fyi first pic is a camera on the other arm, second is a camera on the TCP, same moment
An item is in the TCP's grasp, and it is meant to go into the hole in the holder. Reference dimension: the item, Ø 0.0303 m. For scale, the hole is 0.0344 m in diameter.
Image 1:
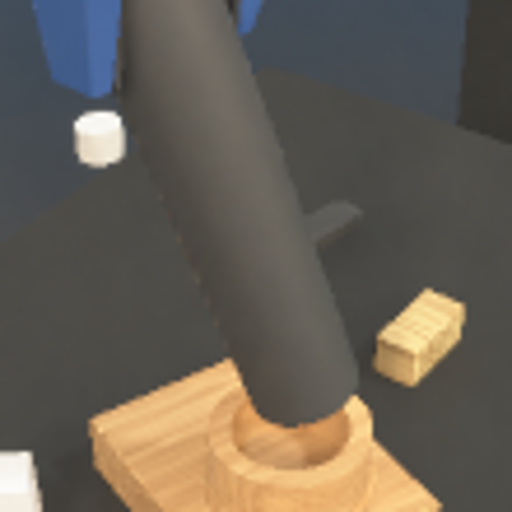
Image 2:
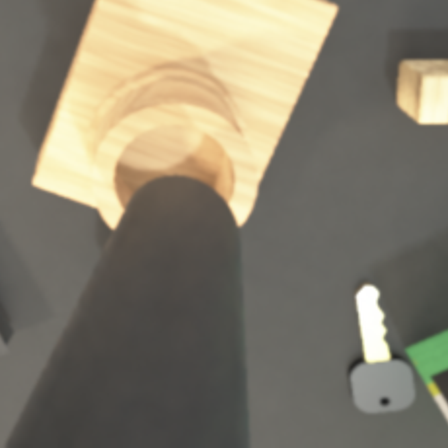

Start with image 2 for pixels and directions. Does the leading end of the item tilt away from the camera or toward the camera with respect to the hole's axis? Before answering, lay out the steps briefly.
Leading end at (179, 234)
50 mm back along its center line: (157, 337)
If it were straight, that would be at (212, 402)
The difference has a component of 61.8 px toward the camera
At about 4.87 px/mm, that's 61.8 / 4.87 = 12.7 mm
Its tail end leans asin(12.7 / 50) = 15° that way, so its leading end points away from the camera
So: away
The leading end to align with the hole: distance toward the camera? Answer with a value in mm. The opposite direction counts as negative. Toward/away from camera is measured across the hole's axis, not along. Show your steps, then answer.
Image 2: leading end at (179, 234), hole at (173, 180)
Image 1: leading end at (304, 386), hole at (290, 427)
Let g be the gap along the axis, d the offset away from image 2's camera, and s the offset to the right in image 2
s ≈ -1.3 mm
In image 2 it looks 13.0 mm out along the axis: 0.49 g + 0.87 d + 0.01 s = 13.0
In image 1 it looks 11.1 mm out along the axis: 0.73 g - 0.28 d + 0.62 s = 11.1
Solving: g = 18.1 mm, d = 4.7 mm
So: 4.7
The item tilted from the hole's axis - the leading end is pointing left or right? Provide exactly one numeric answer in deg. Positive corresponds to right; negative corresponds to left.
8
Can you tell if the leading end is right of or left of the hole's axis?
left
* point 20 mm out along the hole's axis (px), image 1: (291, 373)
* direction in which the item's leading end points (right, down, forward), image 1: [0.29, 0.63, 0.72]
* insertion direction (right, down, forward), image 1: [0.00, 0.68, 0.73]
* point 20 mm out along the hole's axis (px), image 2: (182, 221)
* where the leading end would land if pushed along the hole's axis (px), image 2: (172, 196)
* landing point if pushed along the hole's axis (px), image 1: (303, 435)
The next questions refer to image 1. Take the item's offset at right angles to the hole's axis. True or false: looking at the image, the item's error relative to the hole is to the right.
True
